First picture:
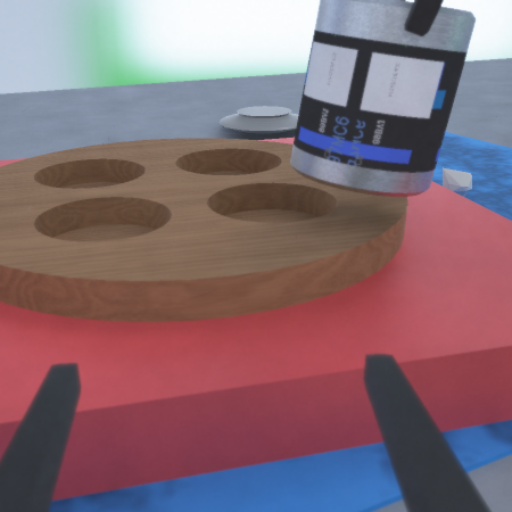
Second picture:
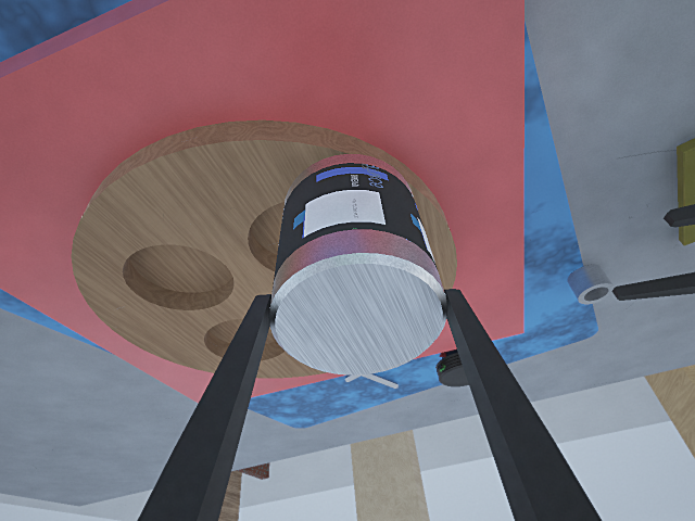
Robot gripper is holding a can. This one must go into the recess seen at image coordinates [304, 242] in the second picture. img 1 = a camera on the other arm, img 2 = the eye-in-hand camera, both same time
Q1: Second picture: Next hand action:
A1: Tilt the can's rear end 2.3 degrees right and 8.6 degrees to the far side, pivoting on its leading end. Shift the can 21.6 mm left and 33.4 mm to the far side. Then slide it straight in.
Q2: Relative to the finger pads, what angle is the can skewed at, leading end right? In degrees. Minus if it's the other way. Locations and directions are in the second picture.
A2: -2.4
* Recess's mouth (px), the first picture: [271, 201]
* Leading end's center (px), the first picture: [357, 177]
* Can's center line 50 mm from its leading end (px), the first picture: [388, 42]
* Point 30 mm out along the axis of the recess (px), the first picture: [273, 131]
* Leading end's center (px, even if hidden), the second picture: [349, 212]
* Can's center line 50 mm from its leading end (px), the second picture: [356, 295]
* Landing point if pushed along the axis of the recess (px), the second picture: [345, 187]
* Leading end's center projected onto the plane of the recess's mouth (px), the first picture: [354, 217]
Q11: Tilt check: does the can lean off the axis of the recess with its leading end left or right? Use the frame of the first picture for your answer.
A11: Left
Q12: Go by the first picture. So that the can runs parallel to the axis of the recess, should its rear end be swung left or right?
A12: Left
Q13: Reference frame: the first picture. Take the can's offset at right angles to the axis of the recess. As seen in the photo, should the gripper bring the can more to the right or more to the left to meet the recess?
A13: It should bring it more to the left.
